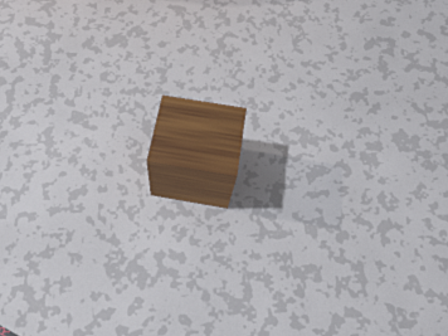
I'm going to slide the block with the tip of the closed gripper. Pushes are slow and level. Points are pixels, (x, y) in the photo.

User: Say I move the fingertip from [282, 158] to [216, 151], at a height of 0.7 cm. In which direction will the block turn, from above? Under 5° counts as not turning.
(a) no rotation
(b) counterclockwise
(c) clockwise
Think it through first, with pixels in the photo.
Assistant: In the photo, it goes mostly left.
The center of mass is at [196, 154]. Projected to the push's height, it's at [195, 163].
The push's line passes above the center of mass.
Pushing left, above the center of mass, turns it counterclockwise.
Answer: b
